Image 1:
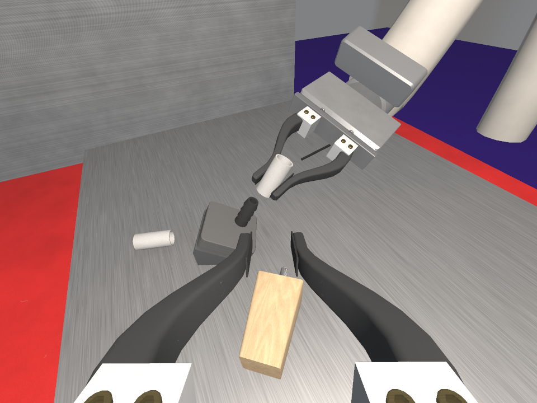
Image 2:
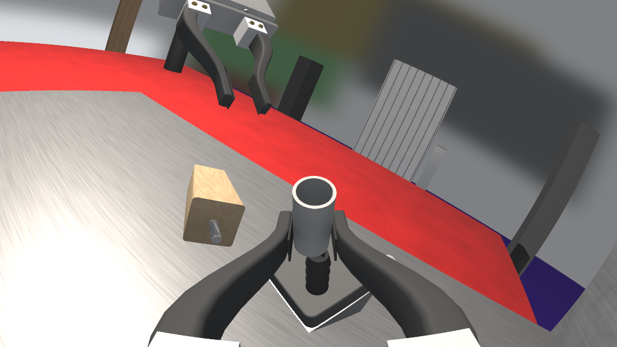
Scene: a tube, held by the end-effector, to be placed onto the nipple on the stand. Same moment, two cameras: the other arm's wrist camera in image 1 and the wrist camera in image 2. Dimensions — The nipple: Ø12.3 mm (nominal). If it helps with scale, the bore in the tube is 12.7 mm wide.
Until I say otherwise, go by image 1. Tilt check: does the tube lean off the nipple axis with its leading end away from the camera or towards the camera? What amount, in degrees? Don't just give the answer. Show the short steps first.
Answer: If it were straight, the tube would be seen about 54° from end-on
It's seen about 61° from end-on
Its back end leans 61 - 54 = 7° away from the camera, so its leading end points towards the camera
Answer: Towards, 7°
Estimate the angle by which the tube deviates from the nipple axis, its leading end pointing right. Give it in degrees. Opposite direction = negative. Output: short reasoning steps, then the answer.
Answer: Leading end at (264, 192)
30 mm back along its center line: (283, 162)
If it were straight, that would be at (281, 164)
The difference has a component of 0.4 px right
At about 1.35 px/mm, that's 0.4 / 1.35 = 0.3 mm
Its back end leans asin(0.3 / 30) = 1° that way, so its leading end points left
Answer: -1
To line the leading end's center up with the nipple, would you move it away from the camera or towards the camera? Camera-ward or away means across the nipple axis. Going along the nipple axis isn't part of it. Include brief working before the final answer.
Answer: Image 1: leading end at (264, 192), nipple at (253, 201)
Image 2: leading end at (311, 242), nipple at (318, 254)
Let g be the gap along the axis, d the offset away from image 1's camera, and s the offset to the right in image 1
s ≈ 4.2 mm
In image 1 it looks 11.0 mm out along the axis: 0.77 g + 0.64 d - 0.01 s = 11.0
In image 2 it looks 4.9 mm out along the axis: 0.61 g - 0.75 d - 0.27 s = 4.9
Solving: g = 12.5 mm, d = 2.2 mm
Answer: Towards
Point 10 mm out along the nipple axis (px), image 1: (258, 192)
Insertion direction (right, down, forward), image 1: [-0.43, 0.66, 0.61]
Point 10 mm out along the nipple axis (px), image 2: (319, 240)
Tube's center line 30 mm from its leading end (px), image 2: (314, 195)
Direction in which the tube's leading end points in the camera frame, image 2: [-0.03, 0.72, 0.70]
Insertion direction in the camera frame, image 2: [0.00, 0.80, 0.60]
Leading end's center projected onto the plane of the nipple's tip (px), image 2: (311, 259)
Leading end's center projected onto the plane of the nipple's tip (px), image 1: (258, 202)
